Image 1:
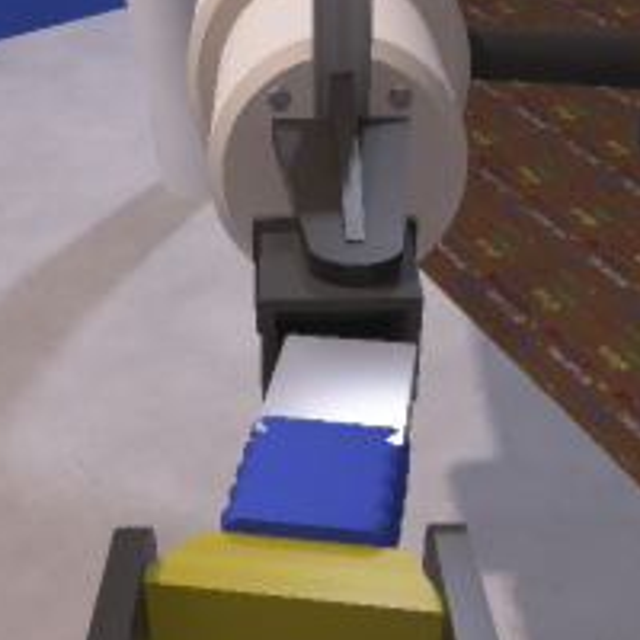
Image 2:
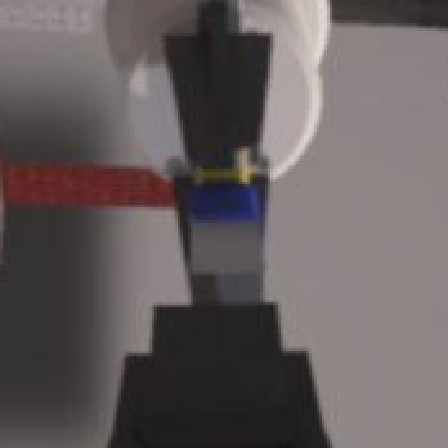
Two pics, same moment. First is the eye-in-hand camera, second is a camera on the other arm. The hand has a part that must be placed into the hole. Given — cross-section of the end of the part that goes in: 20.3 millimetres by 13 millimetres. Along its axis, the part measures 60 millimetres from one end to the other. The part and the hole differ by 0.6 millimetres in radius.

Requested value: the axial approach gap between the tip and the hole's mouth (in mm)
10.9 mm
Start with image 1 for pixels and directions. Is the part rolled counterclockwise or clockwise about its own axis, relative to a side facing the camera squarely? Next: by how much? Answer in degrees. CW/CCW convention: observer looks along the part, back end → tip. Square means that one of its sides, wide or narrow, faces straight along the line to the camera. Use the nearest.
counterclockwise, 11°
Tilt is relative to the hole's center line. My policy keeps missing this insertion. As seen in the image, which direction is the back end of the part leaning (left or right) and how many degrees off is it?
Left, 10 degrees
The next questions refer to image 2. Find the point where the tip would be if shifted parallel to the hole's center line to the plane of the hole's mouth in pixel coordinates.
(230, 363)
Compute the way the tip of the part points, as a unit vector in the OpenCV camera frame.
[0.01, 0.51, -0.86]
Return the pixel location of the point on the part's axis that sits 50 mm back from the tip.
(222, 225)
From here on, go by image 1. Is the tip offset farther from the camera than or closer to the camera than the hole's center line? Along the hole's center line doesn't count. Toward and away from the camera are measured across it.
closer
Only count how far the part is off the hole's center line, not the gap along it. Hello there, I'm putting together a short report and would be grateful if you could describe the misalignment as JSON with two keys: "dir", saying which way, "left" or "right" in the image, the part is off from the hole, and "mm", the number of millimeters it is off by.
{"dir": "right", "mm": 1.4}
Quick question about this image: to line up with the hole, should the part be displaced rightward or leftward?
It should be displaced leftward.
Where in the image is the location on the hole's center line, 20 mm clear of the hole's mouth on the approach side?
(345, 417)
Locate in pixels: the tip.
(351, 373)
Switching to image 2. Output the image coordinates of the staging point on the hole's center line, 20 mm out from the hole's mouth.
(215, 300)
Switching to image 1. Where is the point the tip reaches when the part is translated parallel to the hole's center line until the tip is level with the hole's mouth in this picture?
(348, 340)
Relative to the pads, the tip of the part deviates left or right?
right
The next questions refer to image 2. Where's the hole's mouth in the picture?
(216, 369)
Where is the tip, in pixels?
(228, 324)
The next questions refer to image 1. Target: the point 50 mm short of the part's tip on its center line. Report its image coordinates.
(301, 577)
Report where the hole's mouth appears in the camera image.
(340, 352)
